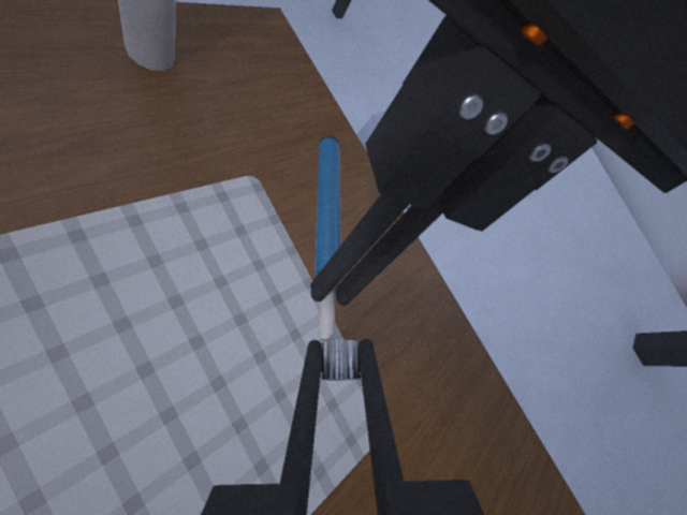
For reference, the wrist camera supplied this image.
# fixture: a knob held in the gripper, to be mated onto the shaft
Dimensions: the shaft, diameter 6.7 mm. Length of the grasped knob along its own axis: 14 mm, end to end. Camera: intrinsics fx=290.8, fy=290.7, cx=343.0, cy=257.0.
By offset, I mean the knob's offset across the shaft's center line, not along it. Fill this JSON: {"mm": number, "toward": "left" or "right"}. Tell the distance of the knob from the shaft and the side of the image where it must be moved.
{"mm": 5.7, "toward": "left"}
